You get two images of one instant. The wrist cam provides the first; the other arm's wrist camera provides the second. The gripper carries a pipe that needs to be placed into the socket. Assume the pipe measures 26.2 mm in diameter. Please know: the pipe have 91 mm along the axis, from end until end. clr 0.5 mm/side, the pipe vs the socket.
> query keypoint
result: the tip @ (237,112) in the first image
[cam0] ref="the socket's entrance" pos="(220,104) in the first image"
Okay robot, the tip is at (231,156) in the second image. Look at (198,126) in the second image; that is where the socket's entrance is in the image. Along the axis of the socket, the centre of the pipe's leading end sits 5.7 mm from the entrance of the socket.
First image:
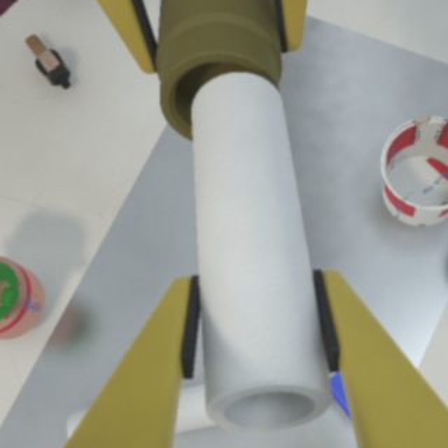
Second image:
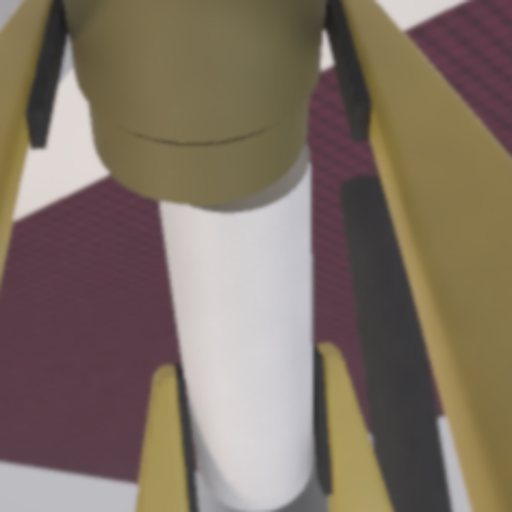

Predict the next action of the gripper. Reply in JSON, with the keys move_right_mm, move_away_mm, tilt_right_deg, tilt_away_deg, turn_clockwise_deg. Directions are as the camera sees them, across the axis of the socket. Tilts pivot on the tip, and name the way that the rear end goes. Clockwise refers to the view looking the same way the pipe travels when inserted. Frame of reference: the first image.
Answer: {"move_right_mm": -5.1, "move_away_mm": 2.2, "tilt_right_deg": -3, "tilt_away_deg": 3, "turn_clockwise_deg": 0}
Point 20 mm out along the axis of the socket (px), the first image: (220,154)
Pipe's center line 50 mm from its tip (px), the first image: (252,250)
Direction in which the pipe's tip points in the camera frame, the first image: [-0.09, -0.84, 0.53]
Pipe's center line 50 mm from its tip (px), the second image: (246,341)
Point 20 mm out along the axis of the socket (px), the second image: (201,208)
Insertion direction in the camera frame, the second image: [-0.03, -0.80, -0.60]
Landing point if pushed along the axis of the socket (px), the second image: (231,131)
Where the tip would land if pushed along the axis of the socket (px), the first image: (237,98)
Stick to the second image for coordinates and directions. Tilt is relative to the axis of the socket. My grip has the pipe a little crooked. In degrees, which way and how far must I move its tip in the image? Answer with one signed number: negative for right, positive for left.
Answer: -3°
